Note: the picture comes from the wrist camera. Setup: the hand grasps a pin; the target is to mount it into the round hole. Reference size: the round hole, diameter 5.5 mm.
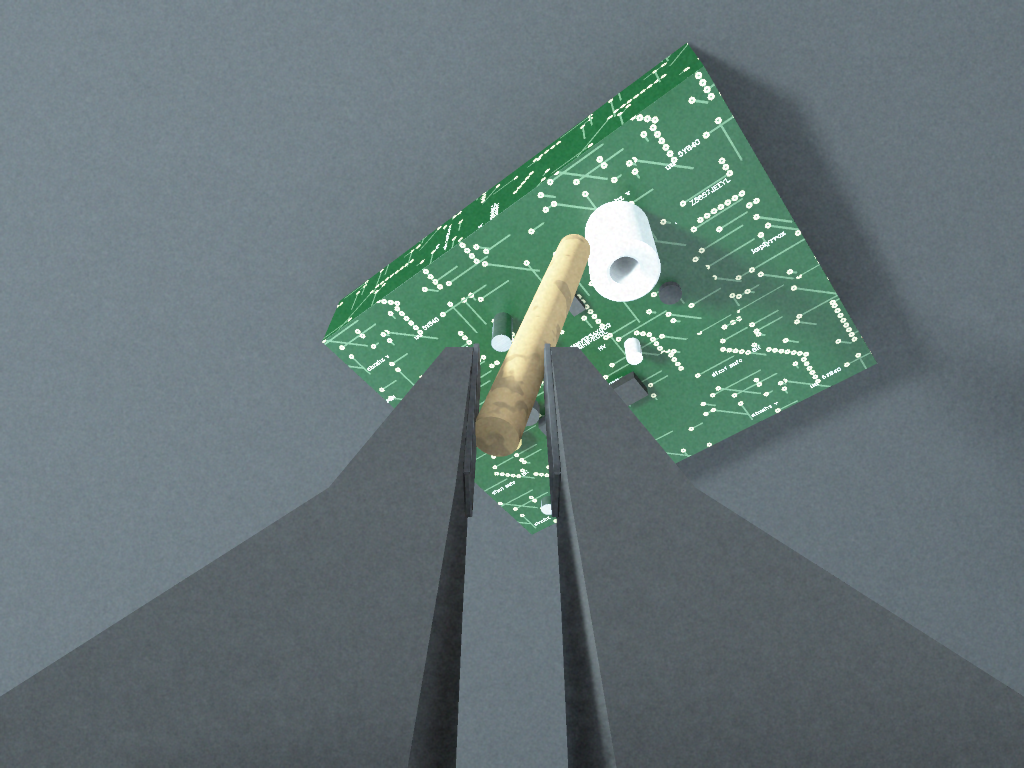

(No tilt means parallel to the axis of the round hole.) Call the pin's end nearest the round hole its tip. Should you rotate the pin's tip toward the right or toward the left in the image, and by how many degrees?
Toward the left, 11°
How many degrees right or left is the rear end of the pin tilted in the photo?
11° left.
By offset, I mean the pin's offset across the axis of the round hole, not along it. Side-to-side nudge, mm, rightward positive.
7.8 mm
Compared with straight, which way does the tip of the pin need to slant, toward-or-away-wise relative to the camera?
Toward the camera
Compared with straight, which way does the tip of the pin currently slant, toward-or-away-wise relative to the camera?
Away from the camera
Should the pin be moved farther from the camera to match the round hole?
Yes
